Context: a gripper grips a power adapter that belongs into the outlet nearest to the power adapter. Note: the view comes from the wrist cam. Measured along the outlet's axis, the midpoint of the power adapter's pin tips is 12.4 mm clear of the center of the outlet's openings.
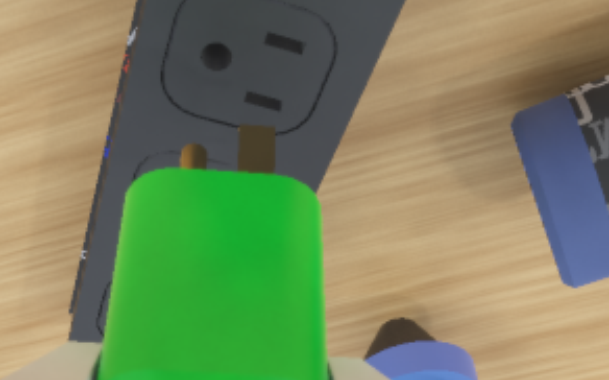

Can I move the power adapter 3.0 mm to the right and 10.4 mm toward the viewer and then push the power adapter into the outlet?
Not yet. Twist the power adapter 13° clockwise, as seen from its back end. Then make that move, and push it straight in.

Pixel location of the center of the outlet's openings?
(247, 65)

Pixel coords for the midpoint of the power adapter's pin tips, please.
(226, 154)

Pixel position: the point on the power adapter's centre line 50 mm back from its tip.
(214, 366)

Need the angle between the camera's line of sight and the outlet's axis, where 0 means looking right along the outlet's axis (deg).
33°

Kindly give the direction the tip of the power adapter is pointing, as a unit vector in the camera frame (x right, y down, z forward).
[0.01, -0.79, 0.61]

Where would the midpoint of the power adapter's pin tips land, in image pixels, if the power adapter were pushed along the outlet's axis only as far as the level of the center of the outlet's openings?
(229, 113)

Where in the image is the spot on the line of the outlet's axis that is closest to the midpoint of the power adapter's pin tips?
(245, 106)

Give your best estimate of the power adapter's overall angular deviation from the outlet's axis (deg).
0°
